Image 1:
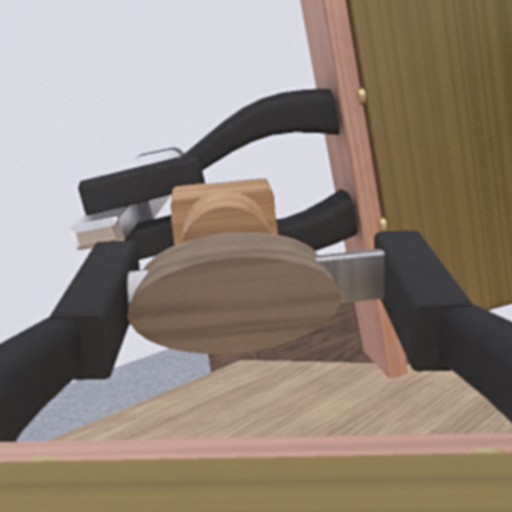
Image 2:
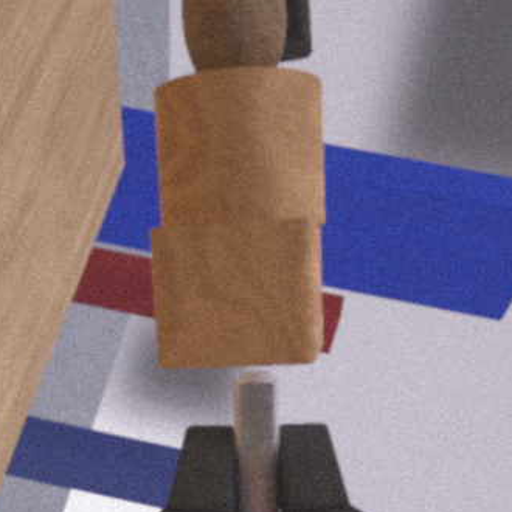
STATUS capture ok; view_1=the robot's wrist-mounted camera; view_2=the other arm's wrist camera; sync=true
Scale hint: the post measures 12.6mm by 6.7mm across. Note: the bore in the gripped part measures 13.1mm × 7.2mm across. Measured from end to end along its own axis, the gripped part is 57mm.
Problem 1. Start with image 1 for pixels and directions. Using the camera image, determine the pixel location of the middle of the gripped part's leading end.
(223, 215)

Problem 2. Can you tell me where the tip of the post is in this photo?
(95, 235)

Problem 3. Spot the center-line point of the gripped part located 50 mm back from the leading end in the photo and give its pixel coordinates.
(232, 290)

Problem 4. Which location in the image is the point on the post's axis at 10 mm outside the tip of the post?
(83, 248)

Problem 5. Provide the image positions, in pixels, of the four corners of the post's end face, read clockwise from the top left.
(73, 231), (113, 223), (117, 240), (78, 247)

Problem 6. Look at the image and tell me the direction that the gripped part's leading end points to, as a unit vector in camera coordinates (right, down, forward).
[-0.01, -0.28, 0.96]

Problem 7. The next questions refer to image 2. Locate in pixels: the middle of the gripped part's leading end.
(248, 356)

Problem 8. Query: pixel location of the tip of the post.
(255, 371)

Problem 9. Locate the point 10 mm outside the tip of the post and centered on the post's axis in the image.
(253, 305)

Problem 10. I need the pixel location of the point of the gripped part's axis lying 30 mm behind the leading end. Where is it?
(236, 73)

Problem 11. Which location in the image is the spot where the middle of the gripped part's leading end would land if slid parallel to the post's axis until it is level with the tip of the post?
(248, 369)

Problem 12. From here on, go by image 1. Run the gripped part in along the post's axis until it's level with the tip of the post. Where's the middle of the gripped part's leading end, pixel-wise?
(224, 214)

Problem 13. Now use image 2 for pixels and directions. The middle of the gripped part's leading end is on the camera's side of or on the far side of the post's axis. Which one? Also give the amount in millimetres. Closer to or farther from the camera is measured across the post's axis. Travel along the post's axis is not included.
Camera's side, 31.8 mm

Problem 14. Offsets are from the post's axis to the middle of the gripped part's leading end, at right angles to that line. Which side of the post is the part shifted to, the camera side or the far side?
The camera side, 31.8 mm.

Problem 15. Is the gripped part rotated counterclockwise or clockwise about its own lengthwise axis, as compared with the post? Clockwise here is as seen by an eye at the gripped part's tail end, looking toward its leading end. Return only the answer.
Clockwise

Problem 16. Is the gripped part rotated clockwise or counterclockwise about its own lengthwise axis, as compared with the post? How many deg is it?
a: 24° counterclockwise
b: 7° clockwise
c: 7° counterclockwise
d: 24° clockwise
b

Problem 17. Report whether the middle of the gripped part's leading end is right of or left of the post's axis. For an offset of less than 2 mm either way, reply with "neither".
neither

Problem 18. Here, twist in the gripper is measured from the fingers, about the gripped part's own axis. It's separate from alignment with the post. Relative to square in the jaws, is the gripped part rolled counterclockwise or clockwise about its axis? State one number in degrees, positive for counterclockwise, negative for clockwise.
3

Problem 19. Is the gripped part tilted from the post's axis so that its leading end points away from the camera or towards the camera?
Away
